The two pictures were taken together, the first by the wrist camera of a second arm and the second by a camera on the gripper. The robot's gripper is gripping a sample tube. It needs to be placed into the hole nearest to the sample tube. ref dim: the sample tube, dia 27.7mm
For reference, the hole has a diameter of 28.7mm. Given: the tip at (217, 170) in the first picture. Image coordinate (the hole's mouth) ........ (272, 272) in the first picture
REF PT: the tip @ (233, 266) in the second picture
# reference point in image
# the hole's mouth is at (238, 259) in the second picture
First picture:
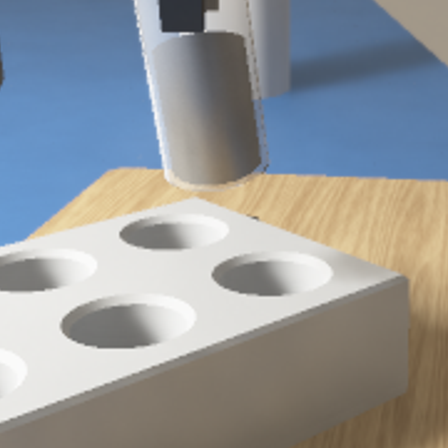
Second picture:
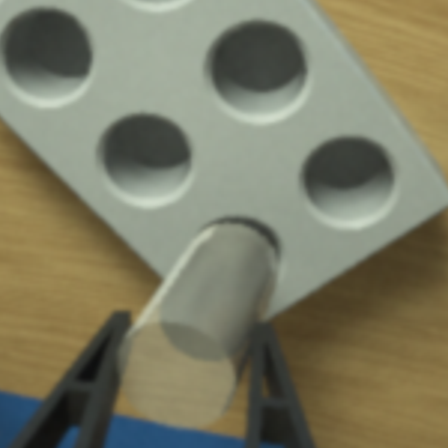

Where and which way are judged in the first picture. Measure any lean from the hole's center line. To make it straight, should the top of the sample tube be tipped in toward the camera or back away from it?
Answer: It should be tipped 8 degrees back away from the camera.
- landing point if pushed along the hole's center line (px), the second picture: (239, 222)
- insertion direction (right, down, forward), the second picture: [0.05, -0.63, 0.77]
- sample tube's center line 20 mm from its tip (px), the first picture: (207, 100)
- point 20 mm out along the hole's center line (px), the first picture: (271, 202)
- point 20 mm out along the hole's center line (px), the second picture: (234, 290)

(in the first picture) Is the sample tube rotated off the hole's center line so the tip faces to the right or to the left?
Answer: right

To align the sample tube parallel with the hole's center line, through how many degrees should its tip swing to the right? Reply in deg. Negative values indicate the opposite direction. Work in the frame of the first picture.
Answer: -6
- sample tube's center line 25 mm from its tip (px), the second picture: (213, 303)
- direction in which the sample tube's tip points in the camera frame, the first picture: [0.10, 0.91, 0.40]
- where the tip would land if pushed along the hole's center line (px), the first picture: (220, 273)
